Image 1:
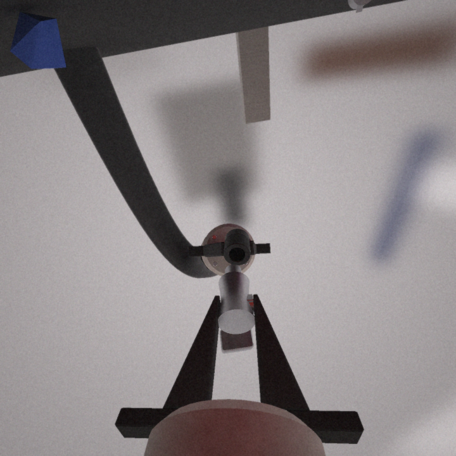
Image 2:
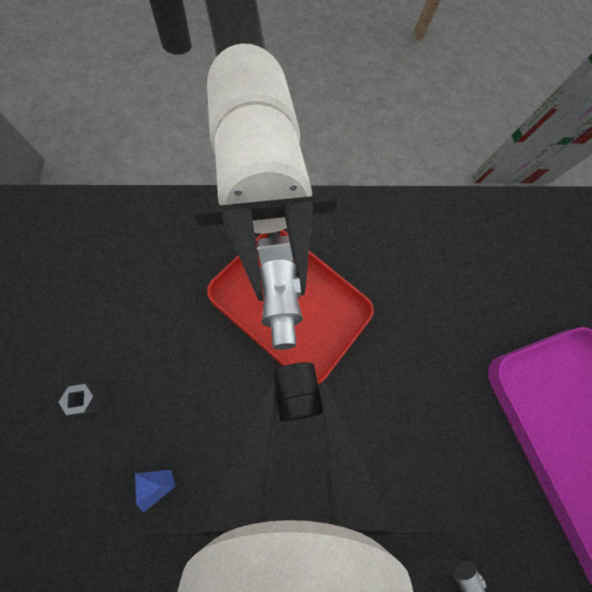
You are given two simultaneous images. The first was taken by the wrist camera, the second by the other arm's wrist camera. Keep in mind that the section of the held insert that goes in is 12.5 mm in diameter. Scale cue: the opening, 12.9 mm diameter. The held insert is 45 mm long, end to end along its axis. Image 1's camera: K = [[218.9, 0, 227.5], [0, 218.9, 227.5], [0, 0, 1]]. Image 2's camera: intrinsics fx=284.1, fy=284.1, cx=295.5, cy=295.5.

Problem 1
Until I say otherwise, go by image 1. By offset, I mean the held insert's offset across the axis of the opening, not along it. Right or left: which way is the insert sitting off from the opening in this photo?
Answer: left
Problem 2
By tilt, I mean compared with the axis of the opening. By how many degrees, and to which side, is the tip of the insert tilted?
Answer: 4° to the left
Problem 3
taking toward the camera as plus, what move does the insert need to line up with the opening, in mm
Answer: +7 mm
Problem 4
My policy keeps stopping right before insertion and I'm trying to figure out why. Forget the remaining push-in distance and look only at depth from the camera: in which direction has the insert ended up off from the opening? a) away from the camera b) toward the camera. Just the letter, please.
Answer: a
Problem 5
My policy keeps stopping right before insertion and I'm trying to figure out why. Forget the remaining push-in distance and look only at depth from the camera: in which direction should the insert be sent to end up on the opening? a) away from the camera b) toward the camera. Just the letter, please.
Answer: b
